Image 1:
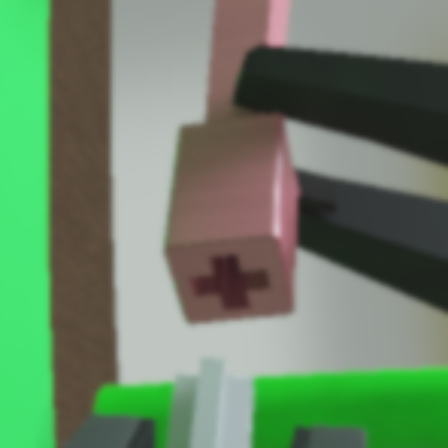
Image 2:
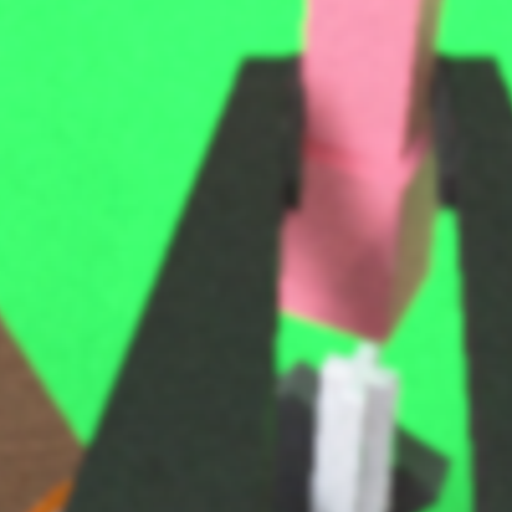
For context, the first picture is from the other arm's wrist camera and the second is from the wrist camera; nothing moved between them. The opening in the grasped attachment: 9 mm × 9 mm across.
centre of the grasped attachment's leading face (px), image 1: [230, 283]
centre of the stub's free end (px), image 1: [215, 379]
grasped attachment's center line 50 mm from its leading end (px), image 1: [249, 29]
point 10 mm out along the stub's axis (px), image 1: [222, 311]
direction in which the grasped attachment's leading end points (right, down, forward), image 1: [0.09, 0.77, -0.63]
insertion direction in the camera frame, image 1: [0.05, 0.77, -0.64]
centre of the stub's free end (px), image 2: [362, 369]
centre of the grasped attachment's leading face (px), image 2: [352, 288]
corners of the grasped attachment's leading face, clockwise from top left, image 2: [322, 231], [433, 270], [385, 351], [269, 307]
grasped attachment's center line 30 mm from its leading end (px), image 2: [371, 61]
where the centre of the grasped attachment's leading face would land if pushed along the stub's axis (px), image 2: [346, 369]
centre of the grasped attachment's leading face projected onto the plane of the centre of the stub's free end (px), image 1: [220, 369]
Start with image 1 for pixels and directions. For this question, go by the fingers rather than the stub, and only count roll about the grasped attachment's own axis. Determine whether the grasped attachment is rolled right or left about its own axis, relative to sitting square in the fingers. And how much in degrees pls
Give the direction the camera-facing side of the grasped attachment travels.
left, 24°
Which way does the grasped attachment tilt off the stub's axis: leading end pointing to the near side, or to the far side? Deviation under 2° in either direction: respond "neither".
neither
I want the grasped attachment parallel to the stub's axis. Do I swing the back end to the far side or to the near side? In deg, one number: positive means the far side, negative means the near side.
0
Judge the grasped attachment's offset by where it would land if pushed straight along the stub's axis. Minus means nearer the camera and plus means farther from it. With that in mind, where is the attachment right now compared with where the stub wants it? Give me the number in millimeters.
-2 mm
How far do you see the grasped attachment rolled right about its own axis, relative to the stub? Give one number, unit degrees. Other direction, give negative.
-9
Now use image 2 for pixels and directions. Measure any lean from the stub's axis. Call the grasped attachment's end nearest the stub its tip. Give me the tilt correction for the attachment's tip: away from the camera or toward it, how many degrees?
Away from the camera, 2°
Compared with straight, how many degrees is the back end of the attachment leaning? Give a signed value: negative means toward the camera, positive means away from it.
+2°
